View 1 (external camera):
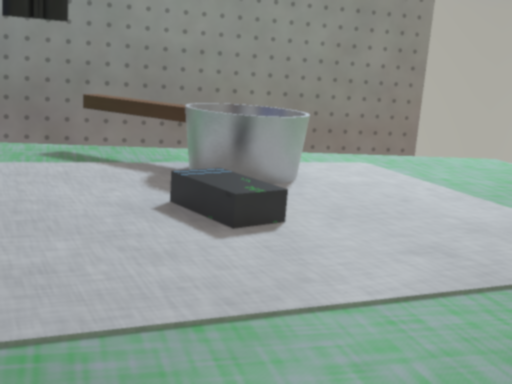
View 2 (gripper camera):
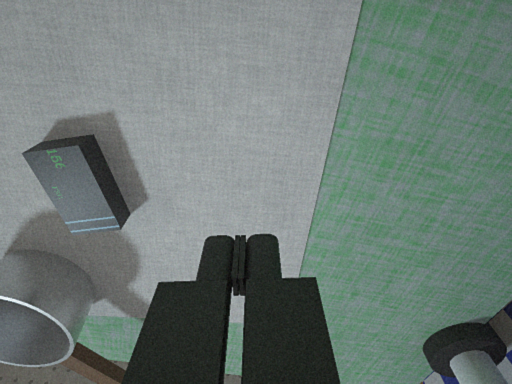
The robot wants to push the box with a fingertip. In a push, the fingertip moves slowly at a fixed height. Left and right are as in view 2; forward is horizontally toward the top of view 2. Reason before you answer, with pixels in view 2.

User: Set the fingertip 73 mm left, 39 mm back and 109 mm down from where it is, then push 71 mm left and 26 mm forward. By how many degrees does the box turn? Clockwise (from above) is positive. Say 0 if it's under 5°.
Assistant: Center of mass: (82, 187)
Path: (160, 189) to (64, 161)
Looking along the push, its line passes 17 mm right of the center of mass.
Pushing on the right turns it counterclockwise.
Answer: -44
